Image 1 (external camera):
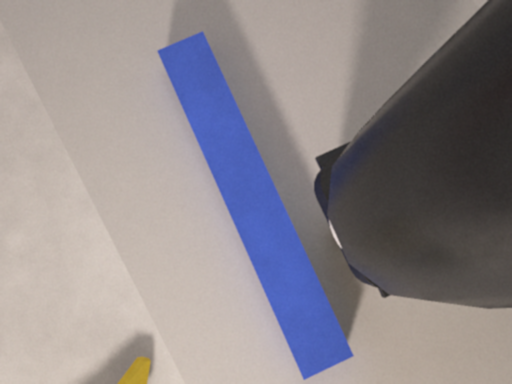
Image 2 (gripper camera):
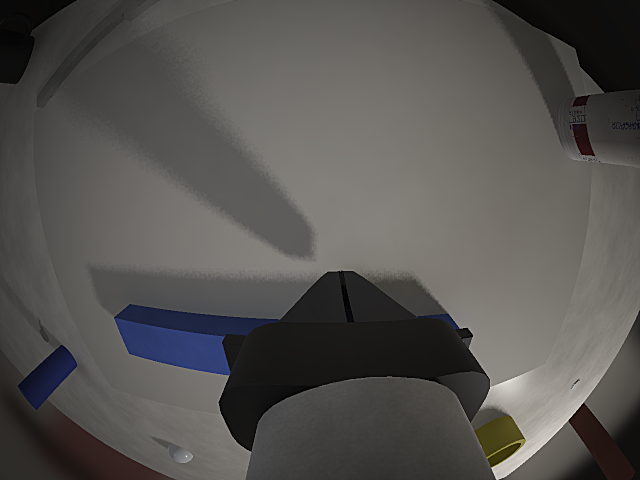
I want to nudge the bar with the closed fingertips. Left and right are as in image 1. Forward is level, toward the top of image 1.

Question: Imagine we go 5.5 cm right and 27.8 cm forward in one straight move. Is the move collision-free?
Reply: Yes
